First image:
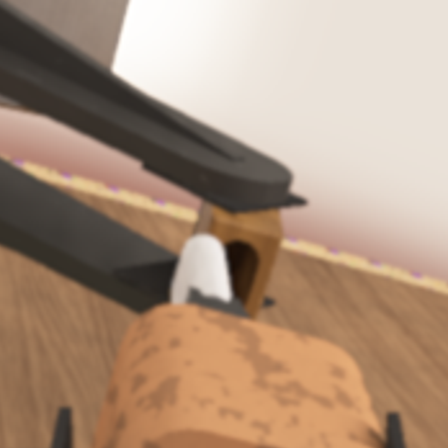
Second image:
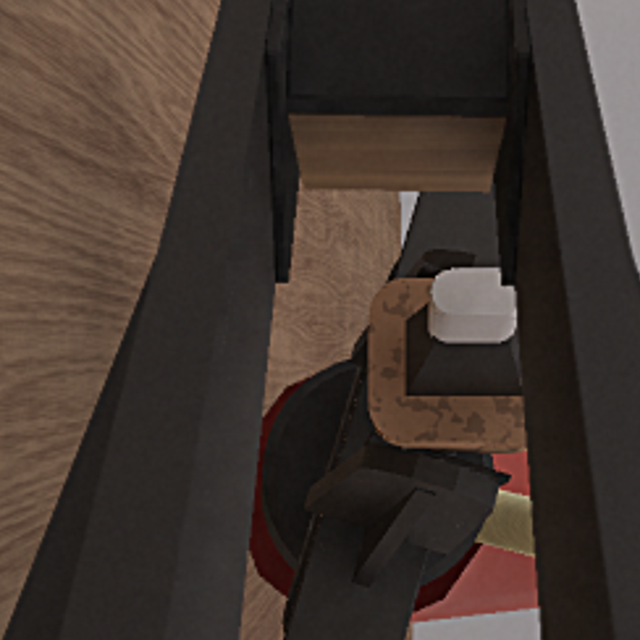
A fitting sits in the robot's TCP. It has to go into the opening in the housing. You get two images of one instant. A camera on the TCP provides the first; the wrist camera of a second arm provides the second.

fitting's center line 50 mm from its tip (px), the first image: (215, 440)
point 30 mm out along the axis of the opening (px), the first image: (236, 354)
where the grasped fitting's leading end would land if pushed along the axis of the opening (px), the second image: (497, 220)
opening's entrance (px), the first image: (232, 278)
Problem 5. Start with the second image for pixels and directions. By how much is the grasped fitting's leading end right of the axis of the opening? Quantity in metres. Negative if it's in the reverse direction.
0.010
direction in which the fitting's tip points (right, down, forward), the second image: [-0.01, -0.31, -0.95]
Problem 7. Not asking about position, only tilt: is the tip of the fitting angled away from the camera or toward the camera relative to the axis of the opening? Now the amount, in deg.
toward, 2°
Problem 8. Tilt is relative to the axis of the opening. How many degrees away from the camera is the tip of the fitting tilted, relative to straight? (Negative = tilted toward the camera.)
-2°
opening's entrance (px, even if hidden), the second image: (397, 133)
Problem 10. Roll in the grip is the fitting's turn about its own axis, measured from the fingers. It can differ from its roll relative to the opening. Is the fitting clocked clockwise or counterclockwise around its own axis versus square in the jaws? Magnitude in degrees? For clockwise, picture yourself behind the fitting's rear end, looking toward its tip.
clockwise, 16°
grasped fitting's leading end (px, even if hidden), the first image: (196, 273)
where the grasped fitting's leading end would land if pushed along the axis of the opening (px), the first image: (197, 206)
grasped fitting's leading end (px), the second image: (478, 291)
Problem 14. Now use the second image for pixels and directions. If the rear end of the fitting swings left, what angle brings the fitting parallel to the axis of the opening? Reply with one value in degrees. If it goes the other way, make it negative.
1
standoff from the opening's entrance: 0.030 m
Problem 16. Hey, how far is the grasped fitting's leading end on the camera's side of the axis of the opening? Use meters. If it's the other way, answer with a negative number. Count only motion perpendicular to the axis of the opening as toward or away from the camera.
0.007
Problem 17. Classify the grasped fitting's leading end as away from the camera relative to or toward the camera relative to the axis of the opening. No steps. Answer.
toward
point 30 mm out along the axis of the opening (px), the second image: (396, 219)
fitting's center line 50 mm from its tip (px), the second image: (464, 355)
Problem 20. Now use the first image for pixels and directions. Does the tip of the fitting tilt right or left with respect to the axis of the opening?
left
